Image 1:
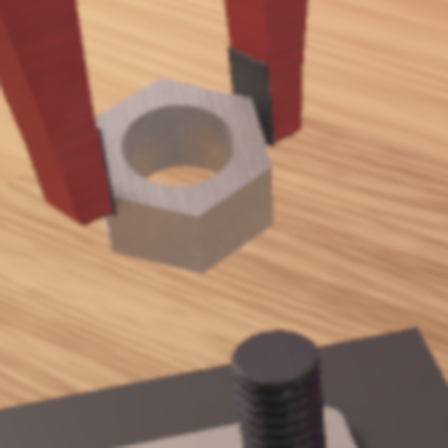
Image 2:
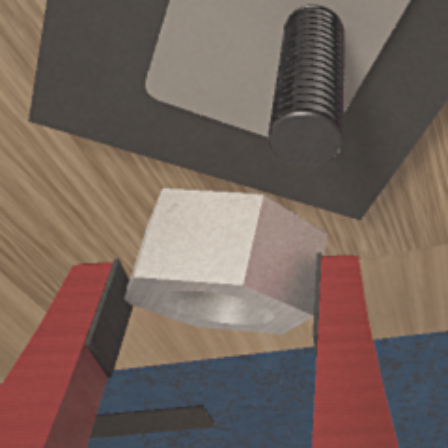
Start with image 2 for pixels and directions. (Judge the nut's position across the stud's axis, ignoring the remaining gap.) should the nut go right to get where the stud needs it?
yes

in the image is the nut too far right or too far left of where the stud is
too far left

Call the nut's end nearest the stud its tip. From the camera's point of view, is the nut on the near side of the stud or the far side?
The near side.

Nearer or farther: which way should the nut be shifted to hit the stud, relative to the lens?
Farther

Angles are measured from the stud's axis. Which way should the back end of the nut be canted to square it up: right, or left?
It should be canted right.

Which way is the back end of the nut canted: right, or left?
It's canted left.

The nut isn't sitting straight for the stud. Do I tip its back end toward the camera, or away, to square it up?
Toward

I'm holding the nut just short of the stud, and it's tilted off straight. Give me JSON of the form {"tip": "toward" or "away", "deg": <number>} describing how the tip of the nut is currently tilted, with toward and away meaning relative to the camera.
{"tip": "toward", "deg": 18}

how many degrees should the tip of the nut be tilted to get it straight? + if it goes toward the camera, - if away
-18°
